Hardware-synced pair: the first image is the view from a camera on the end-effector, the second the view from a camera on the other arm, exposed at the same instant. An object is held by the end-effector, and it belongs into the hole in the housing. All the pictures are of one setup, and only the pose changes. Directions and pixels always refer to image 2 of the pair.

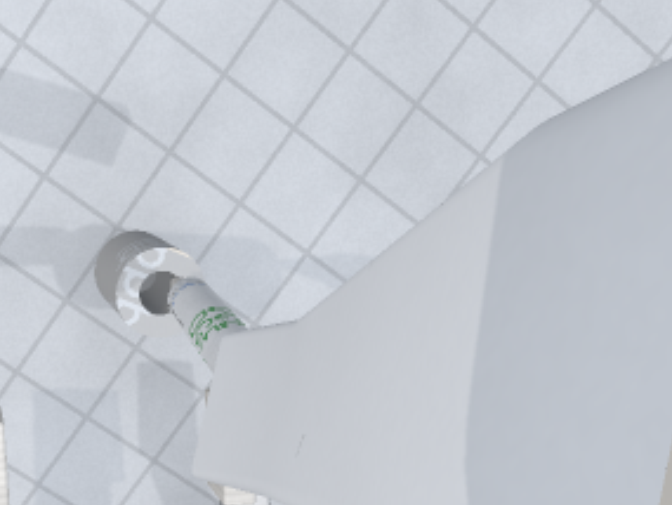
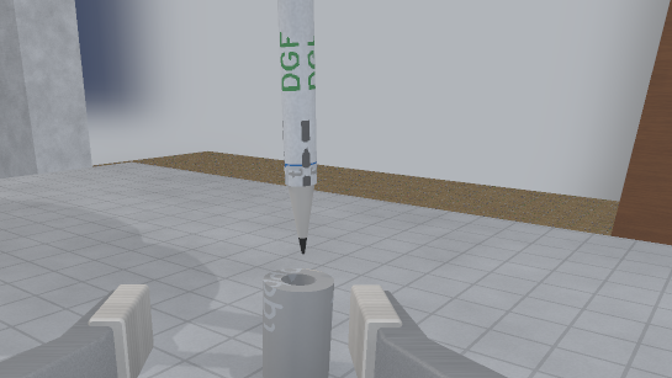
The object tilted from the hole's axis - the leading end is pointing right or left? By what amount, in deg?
Right, 3.7°
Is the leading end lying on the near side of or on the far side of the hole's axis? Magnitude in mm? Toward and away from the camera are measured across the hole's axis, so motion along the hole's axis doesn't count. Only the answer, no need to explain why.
Far side, 4 mm
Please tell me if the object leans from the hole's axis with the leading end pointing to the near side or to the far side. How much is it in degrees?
Far side, 2.4°
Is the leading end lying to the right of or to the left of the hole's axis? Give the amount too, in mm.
Right, 1 mm
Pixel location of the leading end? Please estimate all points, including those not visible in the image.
[303, 253]
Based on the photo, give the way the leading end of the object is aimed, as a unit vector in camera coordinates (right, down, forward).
[0.05, 0.91, 0.42]

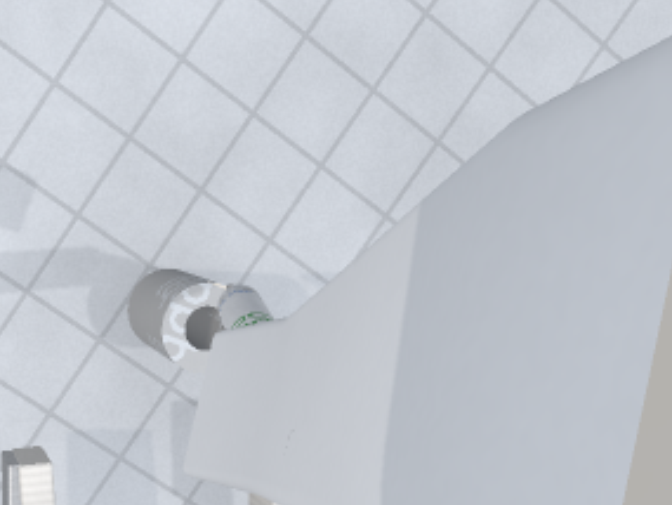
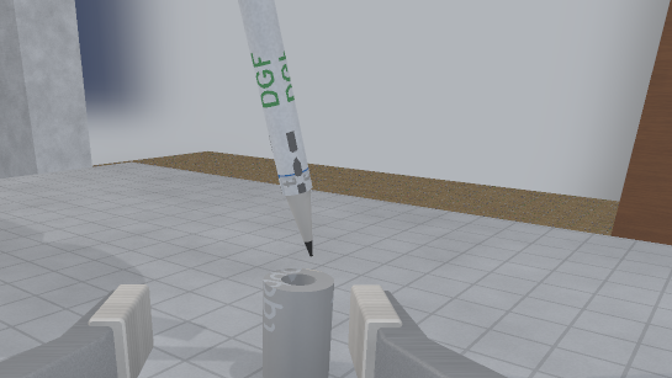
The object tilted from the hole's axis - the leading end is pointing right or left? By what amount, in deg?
Right, 13.7°
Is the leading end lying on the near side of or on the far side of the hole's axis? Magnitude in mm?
Far side, 9 mm
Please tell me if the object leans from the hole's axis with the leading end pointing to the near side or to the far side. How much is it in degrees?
Far side, 4.8°
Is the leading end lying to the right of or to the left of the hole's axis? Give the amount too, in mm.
Right, 3 mm
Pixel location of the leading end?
[311, 256]
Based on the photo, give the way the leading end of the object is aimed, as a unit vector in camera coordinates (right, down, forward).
[0.23, 0.87, 0.43]
